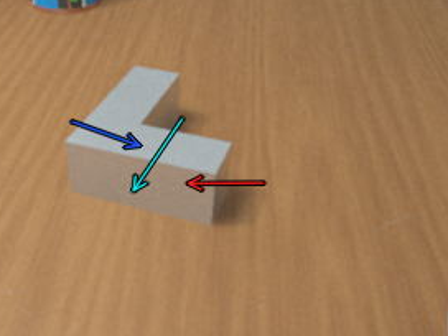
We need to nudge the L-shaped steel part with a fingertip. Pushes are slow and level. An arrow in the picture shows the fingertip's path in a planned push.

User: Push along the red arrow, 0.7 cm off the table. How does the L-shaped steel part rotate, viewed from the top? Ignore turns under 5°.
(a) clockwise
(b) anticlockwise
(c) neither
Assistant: a
